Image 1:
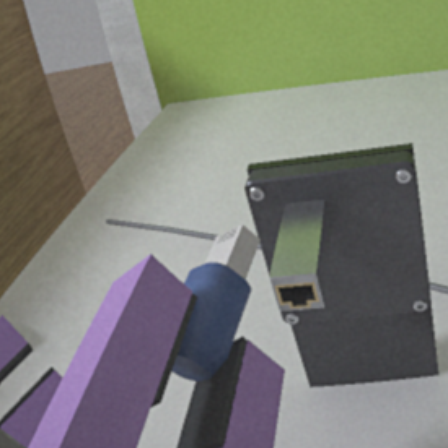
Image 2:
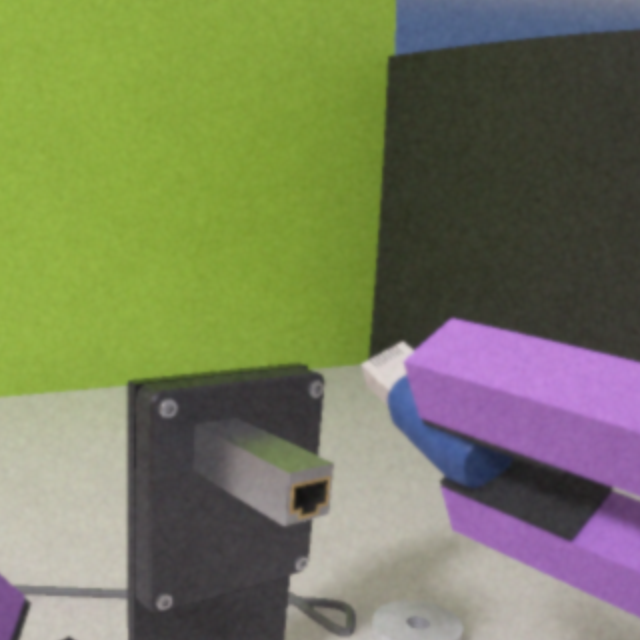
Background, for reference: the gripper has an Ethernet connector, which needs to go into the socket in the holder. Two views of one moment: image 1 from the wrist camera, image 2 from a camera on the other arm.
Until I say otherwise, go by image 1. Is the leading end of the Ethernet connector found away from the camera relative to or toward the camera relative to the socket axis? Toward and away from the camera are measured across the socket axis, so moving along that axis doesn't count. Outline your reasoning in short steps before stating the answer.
Image 1: tip at (238, 237), socket at (296, 293)
Image 2: tip at (384, 363), socket at (310, 495)
Let g be the gap along the axis, d the offset away from image 1's camera, and s the offset to the right in image 1
s ≈ -21.4 mm
In image 1 it looks -12.6 mm out along the axis: 0.65 g + 0.76 d + 0.06 s = -12.6
In image 2 it looks -35.3 mm across the axis (down is positive): 0.99 d - 0.15 s = -35.3
Solving: g = 28.1 mm, d = -38.9 mm
Answer: toward

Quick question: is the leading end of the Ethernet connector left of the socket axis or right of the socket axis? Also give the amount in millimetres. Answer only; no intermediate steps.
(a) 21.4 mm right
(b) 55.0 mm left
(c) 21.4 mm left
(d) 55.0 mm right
c

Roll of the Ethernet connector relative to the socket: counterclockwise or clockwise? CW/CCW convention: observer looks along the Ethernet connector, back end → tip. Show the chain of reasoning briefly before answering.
Across its tip, its midline runs from (226, 227) to (249, 246)
Matched to the socket, that would run from (233, 226) to (243, 247)
So it's rolled about 30° counterclockwise
Answer: counterclockwise

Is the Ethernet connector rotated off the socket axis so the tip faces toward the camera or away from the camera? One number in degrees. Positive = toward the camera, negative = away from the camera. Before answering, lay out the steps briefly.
If it were straight, the Ethernet connector would be seen about 37° from end-on
It's seen about 55° from end-on
Its back end leans 55 - 37 = 18° away from the camera, so its tip points toward the camera
Answer: 18
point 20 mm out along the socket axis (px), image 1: (290, 332)
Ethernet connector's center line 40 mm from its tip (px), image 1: (187, 362)
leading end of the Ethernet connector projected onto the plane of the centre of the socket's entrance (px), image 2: (310, 341)
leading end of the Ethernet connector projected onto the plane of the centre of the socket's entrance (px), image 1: (254, 187)
